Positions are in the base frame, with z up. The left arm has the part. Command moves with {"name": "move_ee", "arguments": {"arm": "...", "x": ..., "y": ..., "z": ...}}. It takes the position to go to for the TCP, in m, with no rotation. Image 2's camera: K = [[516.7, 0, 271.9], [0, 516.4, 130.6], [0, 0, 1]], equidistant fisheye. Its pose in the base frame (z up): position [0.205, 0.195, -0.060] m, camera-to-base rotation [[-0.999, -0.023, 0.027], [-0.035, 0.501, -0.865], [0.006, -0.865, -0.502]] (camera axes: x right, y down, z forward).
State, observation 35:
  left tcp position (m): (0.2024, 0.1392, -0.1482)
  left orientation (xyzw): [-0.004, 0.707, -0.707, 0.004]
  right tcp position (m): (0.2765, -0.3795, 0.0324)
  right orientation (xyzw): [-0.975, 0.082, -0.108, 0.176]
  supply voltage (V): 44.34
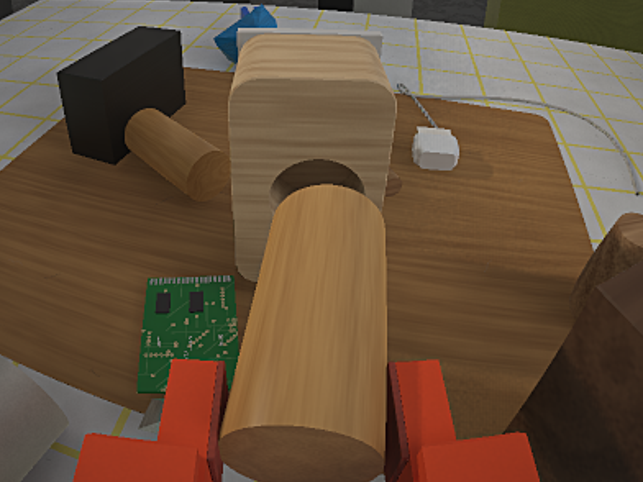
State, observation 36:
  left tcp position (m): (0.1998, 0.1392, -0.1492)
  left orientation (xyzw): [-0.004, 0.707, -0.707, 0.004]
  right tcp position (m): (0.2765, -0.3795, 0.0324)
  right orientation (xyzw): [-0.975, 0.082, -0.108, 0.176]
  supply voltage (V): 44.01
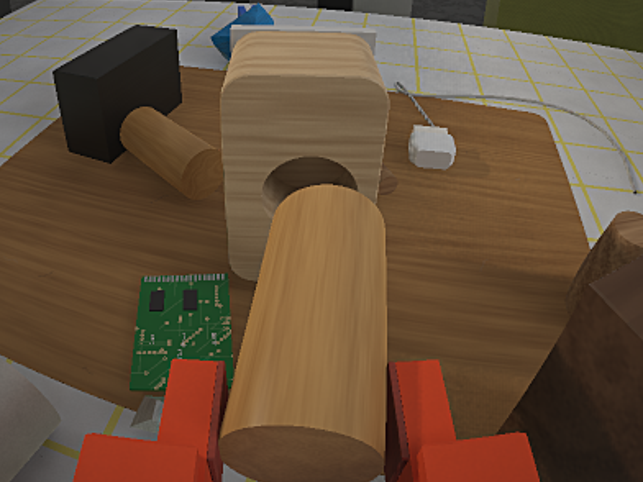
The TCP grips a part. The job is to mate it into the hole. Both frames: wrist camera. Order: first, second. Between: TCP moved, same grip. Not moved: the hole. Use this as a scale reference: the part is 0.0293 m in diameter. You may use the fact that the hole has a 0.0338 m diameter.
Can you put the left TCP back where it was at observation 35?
{"name": "move_ee", "arguments": {"arm": "left", "x": 0.2024, "y": 0.1392, "z": -0.1482}}

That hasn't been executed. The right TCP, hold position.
{"name": "move_ee", "arguments": {"arm": "right", "x": 0.2765, "y": -0.3795, "z": 0.0324}}
